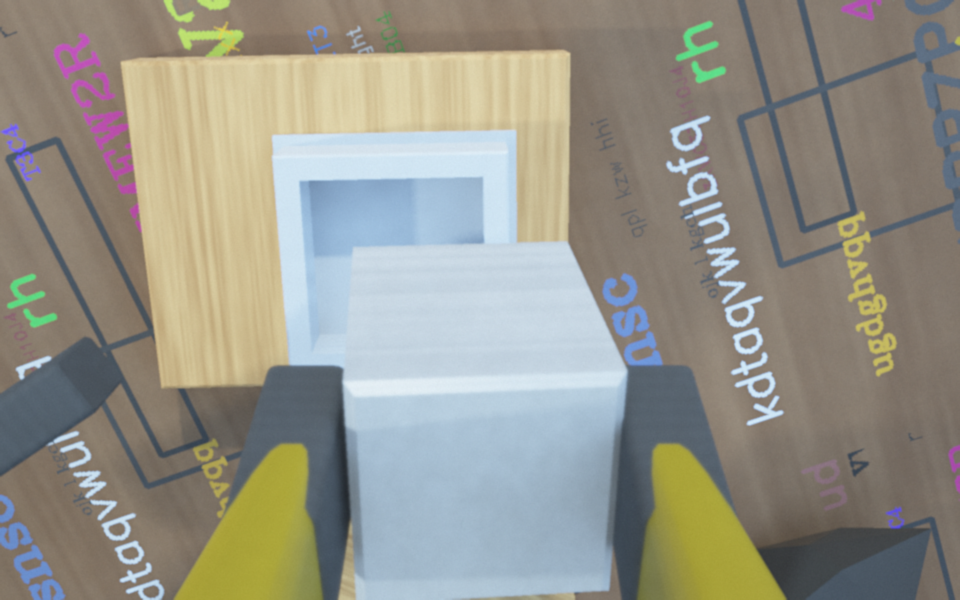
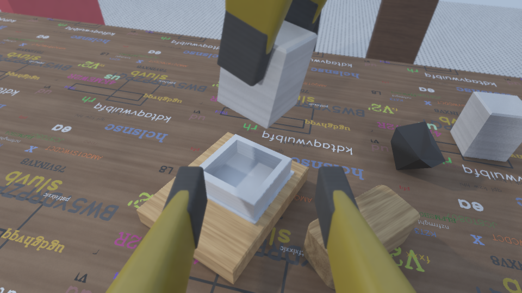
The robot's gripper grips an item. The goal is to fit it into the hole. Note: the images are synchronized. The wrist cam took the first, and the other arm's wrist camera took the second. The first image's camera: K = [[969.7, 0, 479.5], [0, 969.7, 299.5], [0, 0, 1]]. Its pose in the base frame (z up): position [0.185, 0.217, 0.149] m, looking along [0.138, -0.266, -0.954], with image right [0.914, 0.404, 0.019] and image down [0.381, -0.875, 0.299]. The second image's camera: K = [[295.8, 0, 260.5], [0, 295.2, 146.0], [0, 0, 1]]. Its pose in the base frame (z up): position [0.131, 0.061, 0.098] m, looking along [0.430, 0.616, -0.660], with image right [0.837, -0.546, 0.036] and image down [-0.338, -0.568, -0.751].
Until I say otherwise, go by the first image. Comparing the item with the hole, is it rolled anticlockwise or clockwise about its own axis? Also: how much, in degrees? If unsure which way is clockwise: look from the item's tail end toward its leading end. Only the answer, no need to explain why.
1.0° clockwise

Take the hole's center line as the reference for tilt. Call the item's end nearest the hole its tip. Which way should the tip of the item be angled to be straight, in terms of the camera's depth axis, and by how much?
Away from the camera, 7.1°

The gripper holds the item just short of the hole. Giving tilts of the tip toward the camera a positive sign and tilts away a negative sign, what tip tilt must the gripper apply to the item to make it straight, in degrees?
-7.1°

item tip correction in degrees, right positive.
5.0

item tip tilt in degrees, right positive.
-5.0

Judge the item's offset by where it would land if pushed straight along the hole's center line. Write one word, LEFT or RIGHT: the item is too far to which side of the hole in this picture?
RIGHT

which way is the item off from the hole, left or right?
right
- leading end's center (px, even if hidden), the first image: [460, 335]
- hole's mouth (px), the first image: [395, 267]
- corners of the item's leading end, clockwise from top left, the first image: [362, 251], [557, 246], [549, 412], [370, 419]
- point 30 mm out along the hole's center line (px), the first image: [383, 319]
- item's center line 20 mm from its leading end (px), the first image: [471, 405]
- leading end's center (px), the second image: [257, 104]
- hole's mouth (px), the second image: [243, 165]
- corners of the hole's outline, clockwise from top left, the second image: [202, 170], [237, 139], [282, 159], [251, 196]
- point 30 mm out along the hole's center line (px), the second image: [243, 124]
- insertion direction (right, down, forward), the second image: [-0.04, 0.75, 0.66]
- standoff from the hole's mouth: 36 mm
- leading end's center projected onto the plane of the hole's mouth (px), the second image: [256, 154]
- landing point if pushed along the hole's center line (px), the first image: [460, 271]

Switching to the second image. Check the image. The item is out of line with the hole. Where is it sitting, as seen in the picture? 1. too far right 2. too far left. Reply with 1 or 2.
1

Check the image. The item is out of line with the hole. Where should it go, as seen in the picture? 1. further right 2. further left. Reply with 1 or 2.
2
